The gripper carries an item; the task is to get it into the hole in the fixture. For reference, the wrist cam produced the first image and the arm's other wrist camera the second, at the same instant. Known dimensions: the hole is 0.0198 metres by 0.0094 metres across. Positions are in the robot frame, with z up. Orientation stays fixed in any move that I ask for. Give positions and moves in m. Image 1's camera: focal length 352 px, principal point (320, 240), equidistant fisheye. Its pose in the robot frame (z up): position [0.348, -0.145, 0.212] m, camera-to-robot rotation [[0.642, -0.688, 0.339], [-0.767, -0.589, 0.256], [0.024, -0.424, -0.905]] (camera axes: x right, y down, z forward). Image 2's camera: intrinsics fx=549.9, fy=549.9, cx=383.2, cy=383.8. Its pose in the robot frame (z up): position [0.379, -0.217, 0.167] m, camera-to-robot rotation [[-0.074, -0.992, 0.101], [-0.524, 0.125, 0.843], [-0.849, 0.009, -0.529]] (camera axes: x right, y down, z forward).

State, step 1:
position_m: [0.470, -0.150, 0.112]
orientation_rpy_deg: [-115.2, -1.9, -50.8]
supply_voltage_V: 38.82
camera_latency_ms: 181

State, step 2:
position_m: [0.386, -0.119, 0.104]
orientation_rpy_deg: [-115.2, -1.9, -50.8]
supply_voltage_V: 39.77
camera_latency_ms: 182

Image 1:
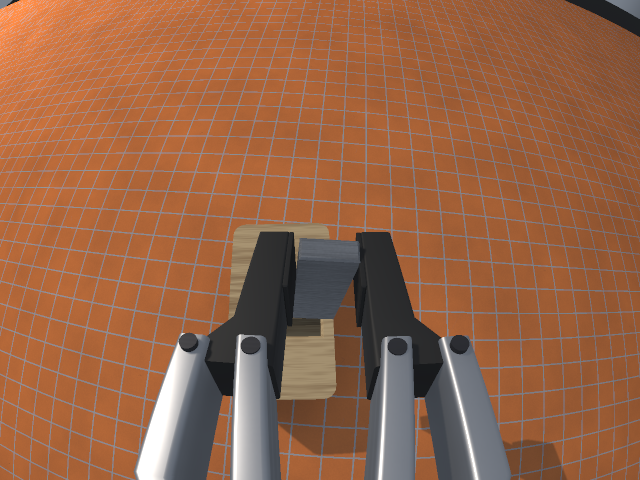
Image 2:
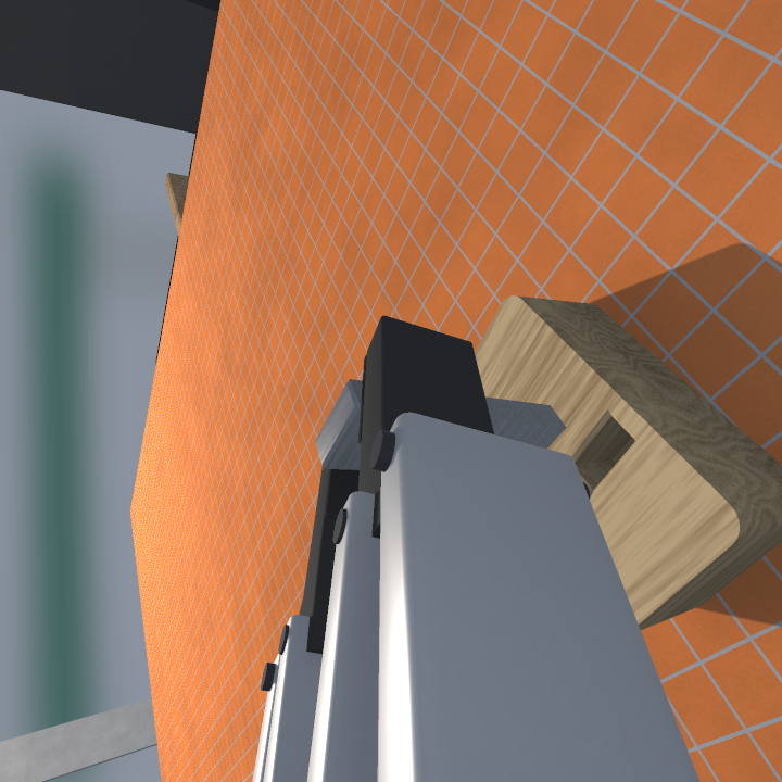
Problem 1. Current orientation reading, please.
[-115.2, -1.9, -50.8]

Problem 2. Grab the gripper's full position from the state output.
[0.386, -0.119, 0.104]

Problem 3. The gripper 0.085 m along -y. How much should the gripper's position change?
[0.000, -0.085, 0.000]

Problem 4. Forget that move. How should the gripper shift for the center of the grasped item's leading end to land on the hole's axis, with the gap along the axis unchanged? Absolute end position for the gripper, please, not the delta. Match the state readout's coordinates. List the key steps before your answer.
Now at [0.386, -0.119, 0.104]
Move by [-0.005, 0.003, 0.000]
x: 0.386 - 0.005 = 0.381
y: -0.119 + 0.003 = -0.116
z: 0.104 + 0.000 = 0.104
Answer: [0.381, -0.116, 0.104]
